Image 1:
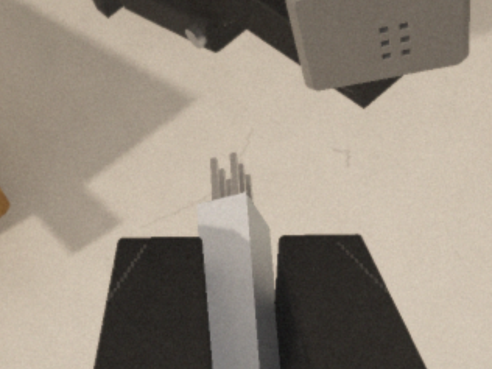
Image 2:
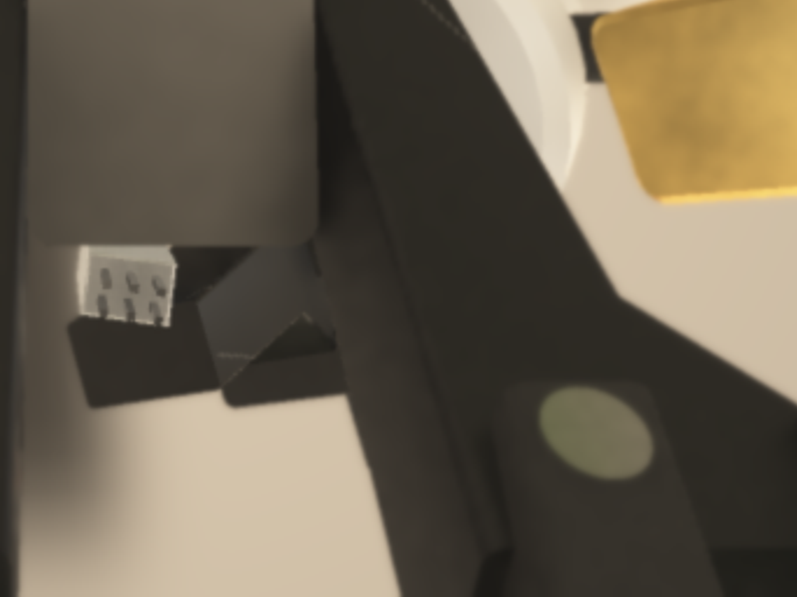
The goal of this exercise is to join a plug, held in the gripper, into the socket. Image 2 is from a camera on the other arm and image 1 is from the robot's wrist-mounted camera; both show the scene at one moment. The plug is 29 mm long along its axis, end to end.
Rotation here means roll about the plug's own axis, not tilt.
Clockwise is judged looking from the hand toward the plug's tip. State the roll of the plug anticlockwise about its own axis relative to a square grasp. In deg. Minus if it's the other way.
24
